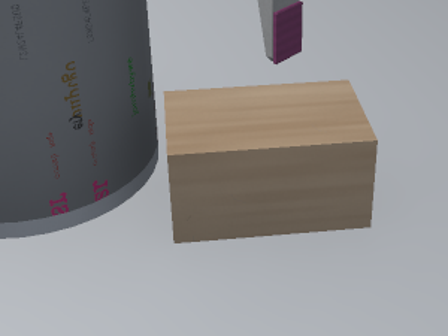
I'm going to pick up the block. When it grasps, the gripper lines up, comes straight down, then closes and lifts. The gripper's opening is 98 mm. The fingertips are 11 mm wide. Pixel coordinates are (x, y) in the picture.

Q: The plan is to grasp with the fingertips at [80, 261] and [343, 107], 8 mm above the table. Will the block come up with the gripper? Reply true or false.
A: true
